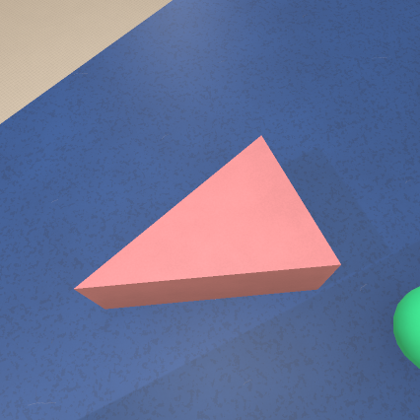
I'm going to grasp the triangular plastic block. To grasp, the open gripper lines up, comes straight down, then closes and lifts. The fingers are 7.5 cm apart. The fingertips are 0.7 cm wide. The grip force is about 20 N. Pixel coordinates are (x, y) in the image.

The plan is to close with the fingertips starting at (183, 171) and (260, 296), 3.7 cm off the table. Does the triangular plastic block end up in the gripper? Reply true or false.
true
